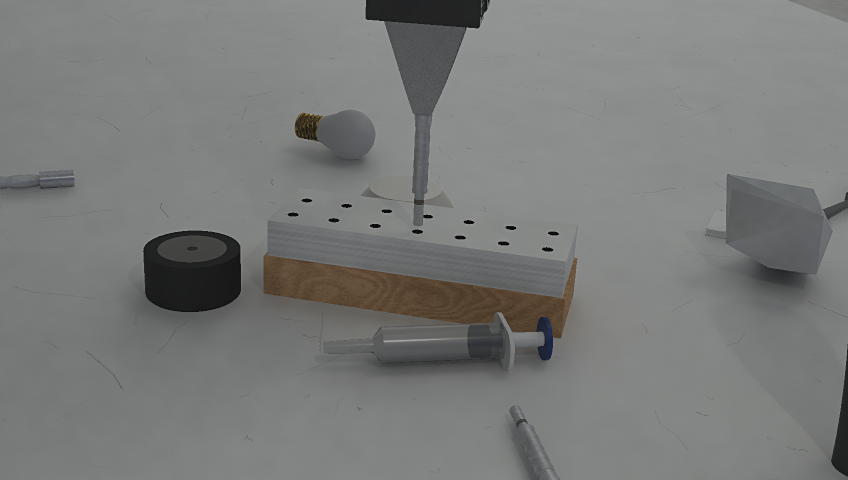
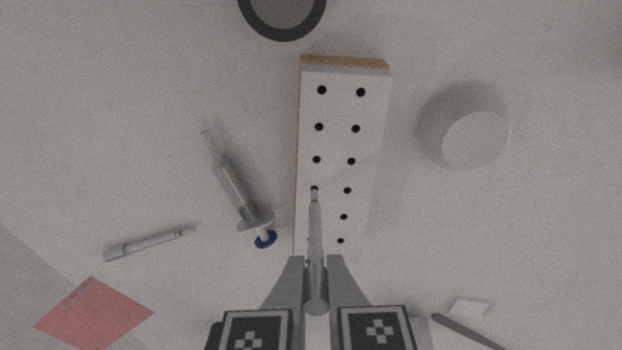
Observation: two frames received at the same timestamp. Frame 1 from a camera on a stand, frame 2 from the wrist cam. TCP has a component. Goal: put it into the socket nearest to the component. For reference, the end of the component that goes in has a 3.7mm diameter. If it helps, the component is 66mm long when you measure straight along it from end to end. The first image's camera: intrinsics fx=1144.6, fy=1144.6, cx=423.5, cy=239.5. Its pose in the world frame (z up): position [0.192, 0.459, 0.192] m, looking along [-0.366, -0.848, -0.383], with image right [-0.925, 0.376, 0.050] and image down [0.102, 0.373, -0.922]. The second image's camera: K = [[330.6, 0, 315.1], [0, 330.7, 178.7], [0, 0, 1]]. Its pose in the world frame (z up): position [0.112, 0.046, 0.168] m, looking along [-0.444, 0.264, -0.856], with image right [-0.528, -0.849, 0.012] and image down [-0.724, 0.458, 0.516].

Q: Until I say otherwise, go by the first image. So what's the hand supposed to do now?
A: It's lined up and straight, so push it straight in.
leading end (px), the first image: (417, 224)
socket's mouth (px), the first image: (417, 231)
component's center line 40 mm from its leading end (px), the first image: (423, 121)
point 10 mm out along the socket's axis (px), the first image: (418, 206)
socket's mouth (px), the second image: (314, 188)
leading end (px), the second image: (314, 192)
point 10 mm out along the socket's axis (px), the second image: (314, 200)
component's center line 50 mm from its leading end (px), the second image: (315, 269)
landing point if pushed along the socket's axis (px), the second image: (314, 188)
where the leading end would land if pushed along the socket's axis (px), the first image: (417, 231)
